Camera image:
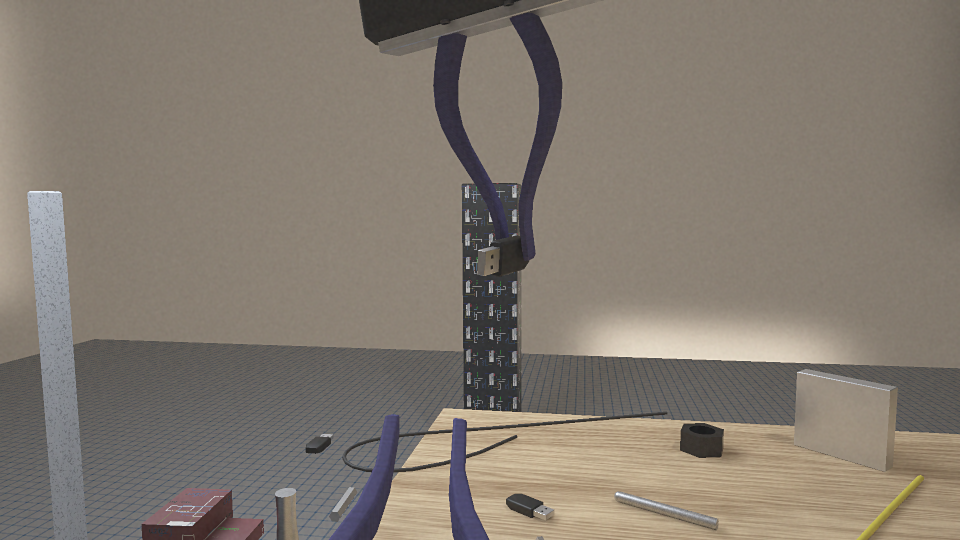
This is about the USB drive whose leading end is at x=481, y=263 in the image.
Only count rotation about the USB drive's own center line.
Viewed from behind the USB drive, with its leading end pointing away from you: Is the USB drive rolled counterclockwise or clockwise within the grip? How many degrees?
counterclockwise, 12 degrees

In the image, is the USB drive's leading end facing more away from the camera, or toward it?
toward

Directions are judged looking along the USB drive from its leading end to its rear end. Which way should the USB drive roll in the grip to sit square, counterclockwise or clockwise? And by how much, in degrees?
counterclockwise, 12 degrees

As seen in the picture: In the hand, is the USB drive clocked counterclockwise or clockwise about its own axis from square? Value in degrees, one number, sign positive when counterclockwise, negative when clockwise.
-12

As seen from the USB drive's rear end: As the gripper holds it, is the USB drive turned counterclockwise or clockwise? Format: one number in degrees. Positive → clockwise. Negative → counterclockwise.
-12
